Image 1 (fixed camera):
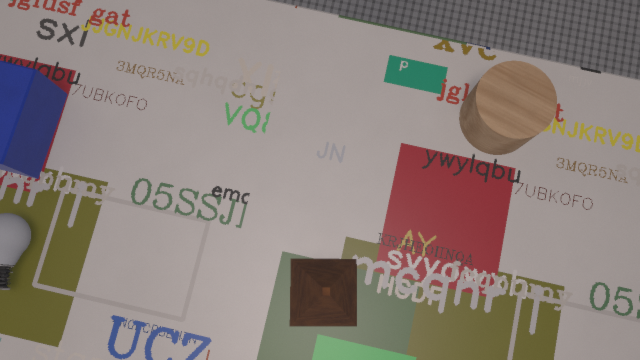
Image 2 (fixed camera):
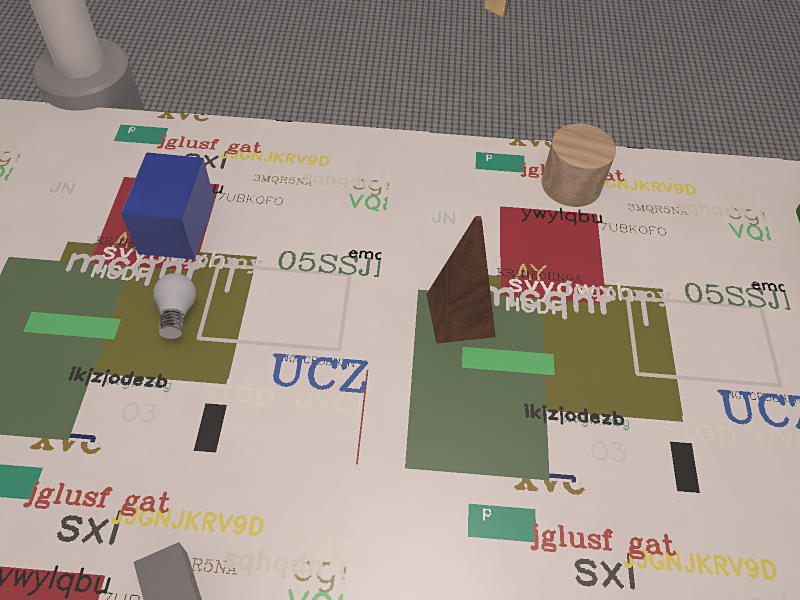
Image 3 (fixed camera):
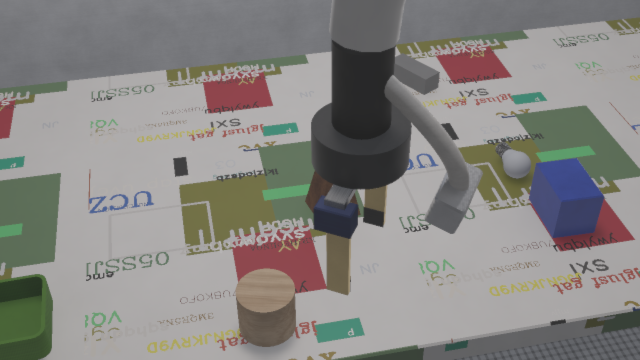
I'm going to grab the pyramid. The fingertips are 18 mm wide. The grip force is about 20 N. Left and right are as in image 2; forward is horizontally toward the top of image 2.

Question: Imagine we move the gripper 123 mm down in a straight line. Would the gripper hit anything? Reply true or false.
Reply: false
